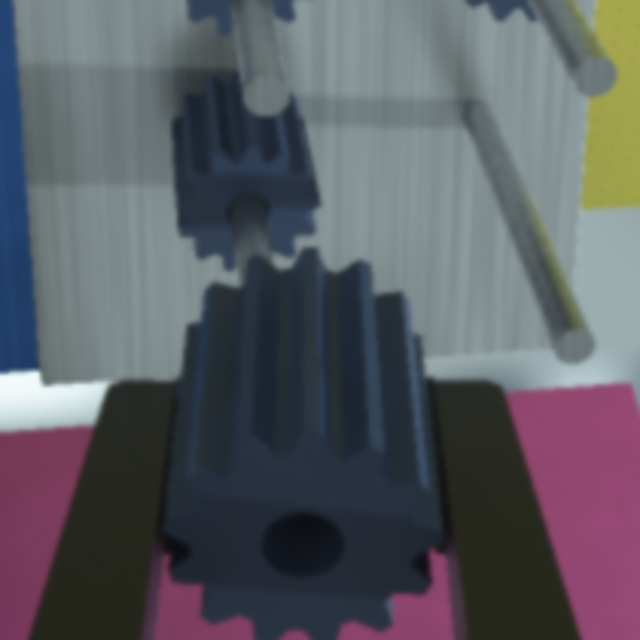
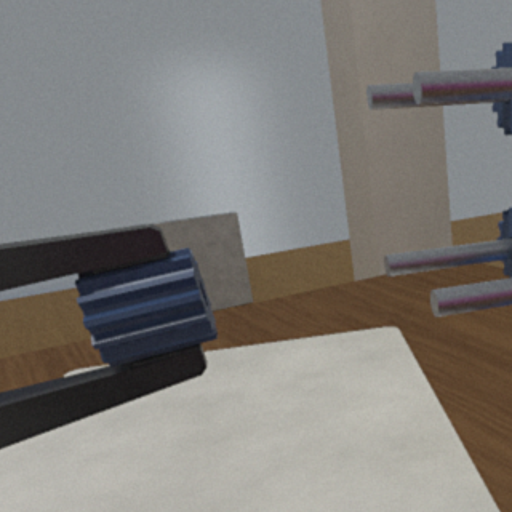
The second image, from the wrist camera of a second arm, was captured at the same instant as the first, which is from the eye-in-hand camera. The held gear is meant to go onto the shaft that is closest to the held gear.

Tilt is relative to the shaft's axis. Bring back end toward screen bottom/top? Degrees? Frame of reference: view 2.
Toward screen top, 6°
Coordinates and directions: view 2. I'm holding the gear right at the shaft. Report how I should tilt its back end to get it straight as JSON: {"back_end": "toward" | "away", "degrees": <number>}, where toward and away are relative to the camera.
{"back_end": "toward", "degrees": 2}
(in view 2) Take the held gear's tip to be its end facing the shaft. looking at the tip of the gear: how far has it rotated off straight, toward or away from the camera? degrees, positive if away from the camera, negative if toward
-2°
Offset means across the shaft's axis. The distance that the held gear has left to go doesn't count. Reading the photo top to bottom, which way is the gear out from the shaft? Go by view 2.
Toward the bottom
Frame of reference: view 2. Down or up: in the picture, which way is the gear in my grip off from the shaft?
down
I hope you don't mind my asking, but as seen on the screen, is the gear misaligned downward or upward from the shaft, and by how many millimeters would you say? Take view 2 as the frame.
Downward, 0.7 mm
